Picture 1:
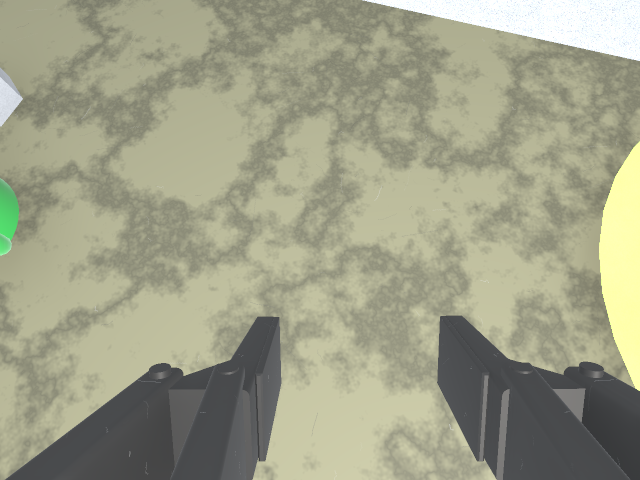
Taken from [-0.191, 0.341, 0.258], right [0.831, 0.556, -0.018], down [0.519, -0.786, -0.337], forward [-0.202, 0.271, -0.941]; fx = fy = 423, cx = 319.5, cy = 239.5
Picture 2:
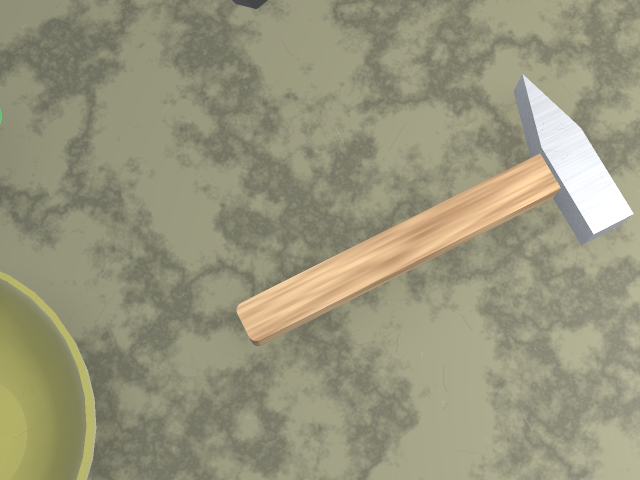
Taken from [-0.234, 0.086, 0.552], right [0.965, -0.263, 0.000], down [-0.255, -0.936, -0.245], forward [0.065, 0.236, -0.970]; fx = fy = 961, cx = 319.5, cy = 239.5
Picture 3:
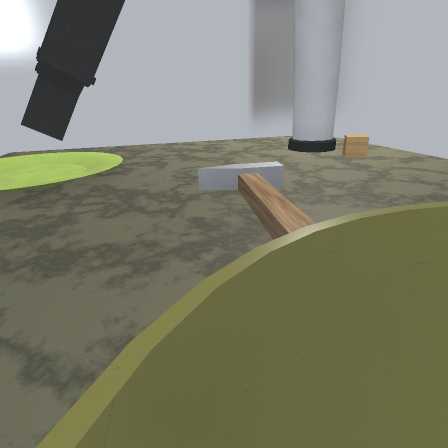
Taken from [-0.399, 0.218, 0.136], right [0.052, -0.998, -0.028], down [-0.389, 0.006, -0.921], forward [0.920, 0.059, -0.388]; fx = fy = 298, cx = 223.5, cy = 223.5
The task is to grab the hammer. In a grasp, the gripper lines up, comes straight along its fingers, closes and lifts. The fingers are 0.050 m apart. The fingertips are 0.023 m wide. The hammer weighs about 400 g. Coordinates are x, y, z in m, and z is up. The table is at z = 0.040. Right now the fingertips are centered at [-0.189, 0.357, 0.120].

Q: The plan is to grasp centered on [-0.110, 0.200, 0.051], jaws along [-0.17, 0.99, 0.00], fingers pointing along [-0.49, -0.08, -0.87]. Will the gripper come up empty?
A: No
